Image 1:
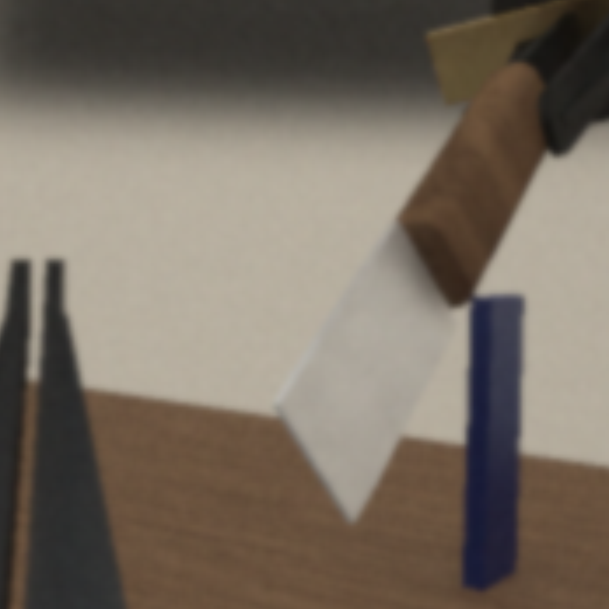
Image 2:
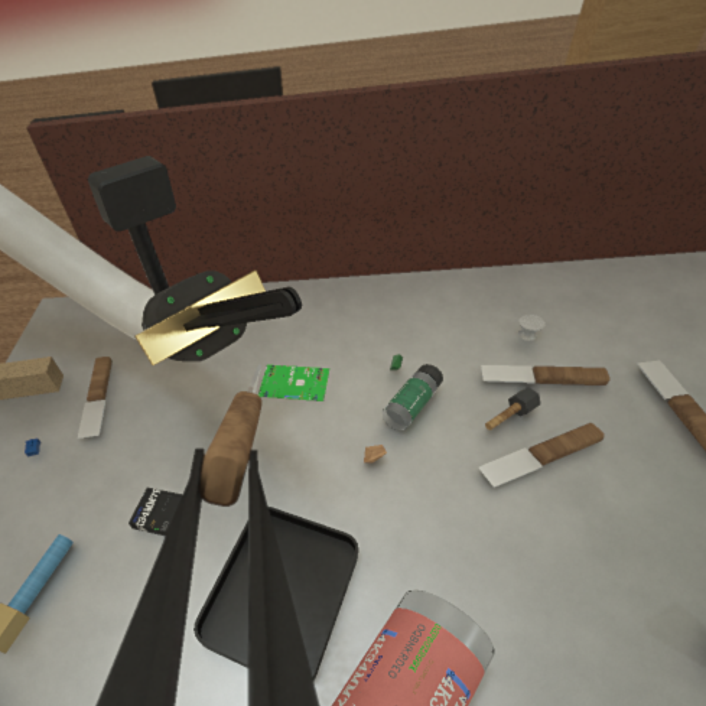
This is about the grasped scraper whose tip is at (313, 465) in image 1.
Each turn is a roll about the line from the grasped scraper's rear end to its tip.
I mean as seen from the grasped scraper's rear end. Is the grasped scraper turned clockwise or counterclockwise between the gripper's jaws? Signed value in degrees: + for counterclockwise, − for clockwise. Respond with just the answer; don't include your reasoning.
-9.5
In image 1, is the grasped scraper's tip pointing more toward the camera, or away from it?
Toward
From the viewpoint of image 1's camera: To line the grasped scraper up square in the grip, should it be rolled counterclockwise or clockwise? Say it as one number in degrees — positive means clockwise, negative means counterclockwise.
9.5
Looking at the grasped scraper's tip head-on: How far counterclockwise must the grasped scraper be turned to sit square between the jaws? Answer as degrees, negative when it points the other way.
-9.5
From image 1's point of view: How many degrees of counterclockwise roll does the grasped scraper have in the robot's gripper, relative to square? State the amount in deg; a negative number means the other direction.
9.5
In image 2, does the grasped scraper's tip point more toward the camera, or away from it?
Away
